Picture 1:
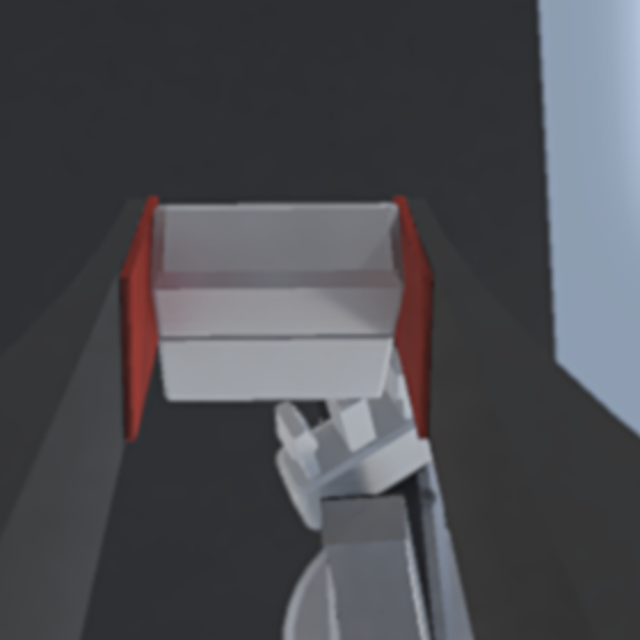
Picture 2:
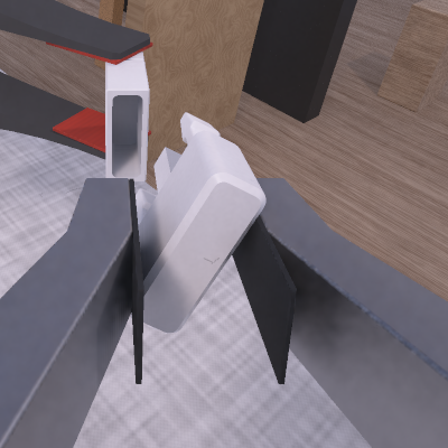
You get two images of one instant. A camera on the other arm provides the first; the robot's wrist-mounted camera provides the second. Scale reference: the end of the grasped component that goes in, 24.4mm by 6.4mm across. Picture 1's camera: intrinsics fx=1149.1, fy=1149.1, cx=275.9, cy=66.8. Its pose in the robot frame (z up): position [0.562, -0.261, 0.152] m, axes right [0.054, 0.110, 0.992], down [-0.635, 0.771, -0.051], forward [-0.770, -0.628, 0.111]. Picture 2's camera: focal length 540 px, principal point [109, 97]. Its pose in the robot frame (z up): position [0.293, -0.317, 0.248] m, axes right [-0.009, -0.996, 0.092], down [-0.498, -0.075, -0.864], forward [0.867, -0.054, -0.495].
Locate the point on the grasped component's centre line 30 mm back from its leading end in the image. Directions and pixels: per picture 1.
[362, 460]
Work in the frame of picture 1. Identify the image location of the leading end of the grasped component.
[342, 388]
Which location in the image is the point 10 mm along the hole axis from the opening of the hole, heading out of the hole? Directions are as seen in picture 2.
[128, 159]
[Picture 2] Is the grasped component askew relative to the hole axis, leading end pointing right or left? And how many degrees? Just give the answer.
Right, 0.3°
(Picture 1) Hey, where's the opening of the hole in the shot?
[273, 361]
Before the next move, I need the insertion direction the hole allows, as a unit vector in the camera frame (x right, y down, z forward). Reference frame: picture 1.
[0.02, -0.63, -0.77]
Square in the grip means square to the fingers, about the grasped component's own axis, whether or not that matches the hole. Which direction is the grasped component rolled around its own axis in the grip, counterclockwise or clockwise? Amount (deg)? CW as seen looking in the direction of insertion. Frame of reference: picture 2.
Clockwise, 27.5°
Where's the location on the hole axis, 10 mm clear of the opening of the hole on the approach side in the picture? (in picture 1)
[272, 391]
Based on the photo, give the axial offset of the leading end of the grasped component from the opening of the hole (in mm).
28 mm
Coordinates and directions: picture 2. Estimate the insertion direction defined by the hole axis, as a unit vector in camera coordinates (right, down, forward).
[-0.01, -0.47, 0.89]
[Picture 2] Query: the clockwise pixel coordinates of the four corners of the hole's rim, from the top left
[112, 95], [143, 95], [140, 177], [112, 177]
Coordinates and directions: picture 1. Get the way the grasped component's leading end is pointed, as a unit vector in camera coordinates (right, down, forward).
[-0.17, -0.65, -0.75]
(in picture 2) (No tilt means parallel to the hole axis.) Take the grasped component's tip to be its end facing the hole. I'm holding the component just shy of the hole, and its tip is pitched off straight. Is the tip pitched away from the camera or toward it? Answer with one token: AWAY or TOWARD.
AWAY
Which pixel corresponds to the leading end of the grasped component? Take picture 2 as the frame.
[172, 161]
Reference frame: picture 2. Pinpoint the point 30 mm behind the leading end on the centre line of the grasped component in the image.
[190, 239]
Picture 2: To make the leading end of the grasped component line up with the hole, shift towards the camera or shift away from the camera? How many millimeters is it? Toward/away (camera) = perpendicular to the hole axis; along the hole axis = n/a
Away, 10 mm
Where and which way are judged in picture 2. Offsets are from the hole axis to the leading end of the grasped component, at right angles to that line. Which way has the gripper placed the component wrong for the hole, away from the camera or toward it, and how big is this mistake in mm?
Toward the camera, 10 mm.
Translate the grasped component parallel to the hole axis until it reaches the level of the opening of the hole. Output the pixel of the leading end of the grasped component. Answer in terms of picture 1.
[354, 306]
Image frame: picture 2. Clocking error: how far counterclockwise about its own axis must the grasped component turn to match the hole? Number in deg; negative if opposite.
+27.4
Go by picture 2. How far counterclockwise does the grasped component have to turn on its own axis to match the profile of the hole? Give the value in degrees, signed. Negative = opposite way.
+27.4
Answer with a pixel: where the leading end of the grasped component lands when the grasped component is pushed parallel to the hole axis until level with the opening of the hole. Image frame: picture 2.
[159, 99]
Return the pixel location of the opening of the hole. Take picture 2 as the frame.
[126, 138]
